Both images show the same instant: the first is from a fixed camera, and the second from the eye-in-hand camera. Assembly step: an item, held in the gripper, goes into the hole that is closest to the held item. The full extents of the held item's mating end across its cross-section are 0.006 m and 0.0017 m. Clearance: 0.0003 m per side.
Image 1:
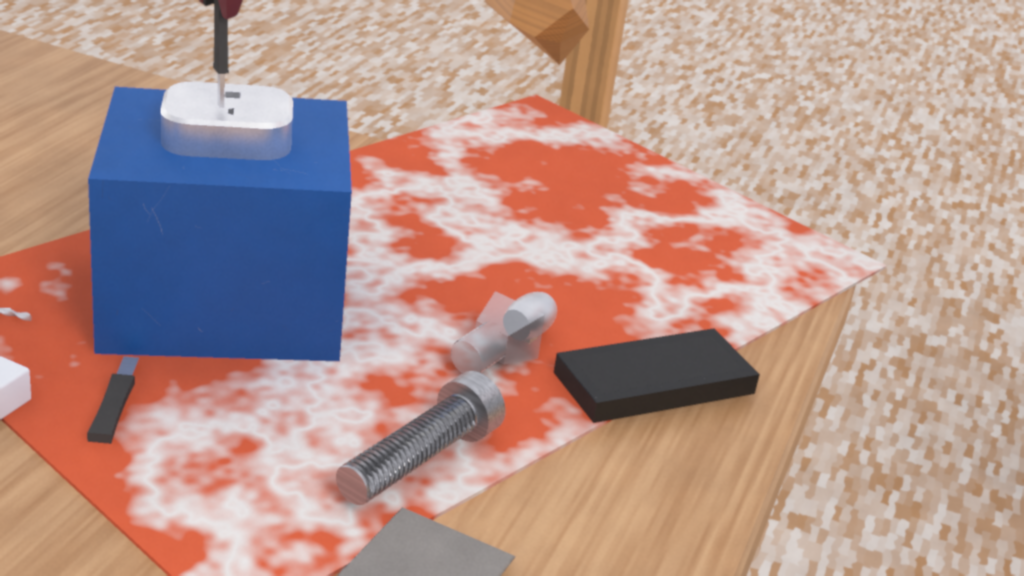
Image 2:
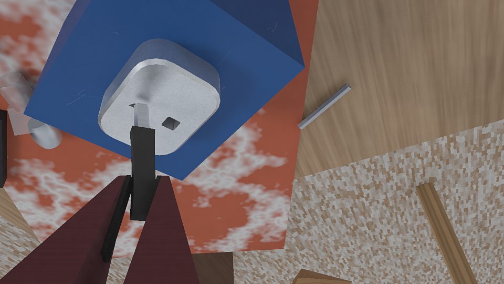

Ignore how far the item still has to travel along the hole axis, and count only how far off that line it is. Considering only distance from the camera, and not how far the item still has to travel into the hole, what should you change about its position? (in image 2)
Move it farther from the camera

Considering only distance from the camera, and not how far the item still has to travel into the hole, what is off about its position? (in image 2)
It is too close to the camera

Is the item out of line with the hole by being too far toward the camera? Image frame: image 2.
Yes

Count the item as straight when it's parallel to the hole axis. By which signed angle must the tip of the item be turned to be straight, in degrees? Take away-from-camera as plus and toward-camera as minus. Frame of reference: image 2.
+1.9°

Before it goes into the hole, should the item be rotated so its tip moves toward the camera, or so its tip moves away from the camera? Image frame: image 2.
It should be rotated so its tip moves away from the camera.

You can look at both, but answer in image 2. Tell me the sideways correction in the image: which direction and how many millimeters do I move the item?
Left, 1 mm

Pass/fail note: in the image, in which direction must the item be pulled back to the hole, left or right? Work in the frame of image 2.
Left

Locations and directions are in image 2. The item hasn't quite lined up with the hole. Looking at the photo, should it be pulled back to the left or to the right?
It should be pulled back to the left.

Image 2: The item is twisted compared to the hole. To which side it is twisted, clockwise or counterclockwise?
Counterclockwise

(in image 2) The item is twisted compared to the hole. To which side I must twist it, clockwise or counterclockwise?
Clockwise

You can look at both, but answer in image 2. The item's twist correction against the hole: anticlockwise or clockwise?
The twist correction is clockwise.

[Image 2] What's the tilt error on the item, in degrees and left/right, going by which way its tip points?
7.3° left

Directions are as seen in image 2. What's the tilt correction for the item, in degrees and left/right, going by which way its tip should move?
7.3° right

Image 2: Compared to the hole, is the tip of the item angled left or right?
Left.
